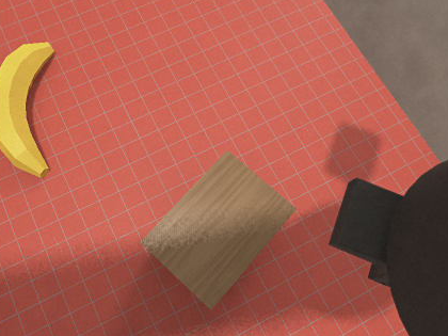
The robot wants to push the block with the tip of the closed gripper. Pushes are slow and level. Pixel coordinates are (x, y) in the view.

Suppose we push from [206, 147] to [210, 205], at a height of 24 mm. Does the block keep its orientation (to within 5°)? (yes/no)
no
